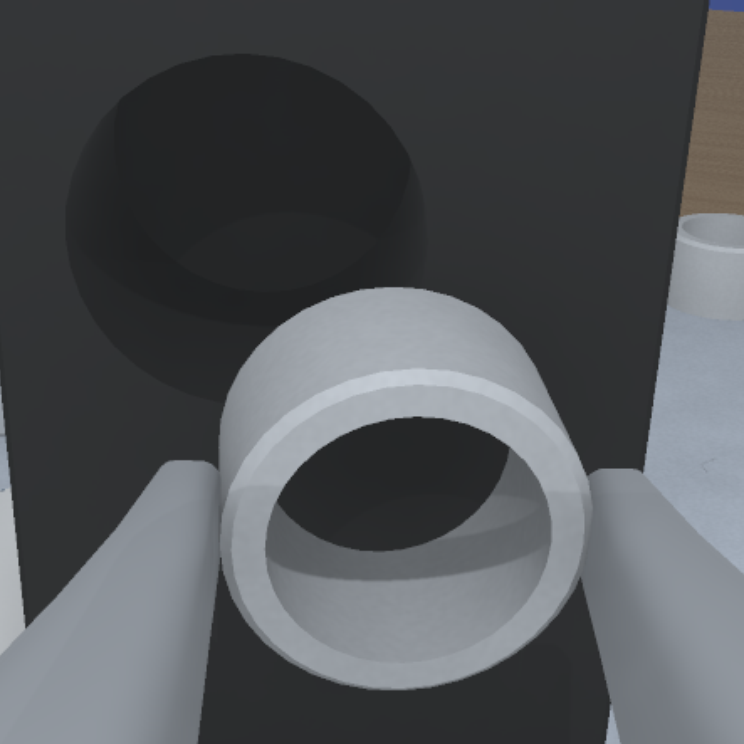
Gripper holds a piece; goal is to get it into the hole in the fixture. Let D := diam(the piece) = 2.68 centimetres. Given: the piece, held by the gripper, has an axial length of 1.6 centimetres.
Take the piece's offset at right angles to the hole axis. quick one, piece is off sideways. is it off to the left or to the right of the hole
to the right

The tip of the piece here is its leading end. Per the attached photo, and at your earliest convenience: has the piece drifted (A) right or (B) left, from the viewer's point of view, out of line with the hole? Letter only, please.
A

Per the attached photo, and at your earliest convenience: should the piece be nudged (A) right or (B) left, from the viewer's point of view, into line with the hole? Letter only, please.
B

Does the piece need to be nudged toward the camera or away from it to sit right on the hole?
Toward it

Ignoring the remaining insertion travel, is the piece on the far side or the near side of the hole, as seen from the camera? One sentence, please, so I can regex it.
It is on the far side.

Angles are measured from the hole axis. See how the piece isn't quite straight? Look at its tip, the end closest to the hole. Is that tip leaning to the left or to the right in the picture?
Left
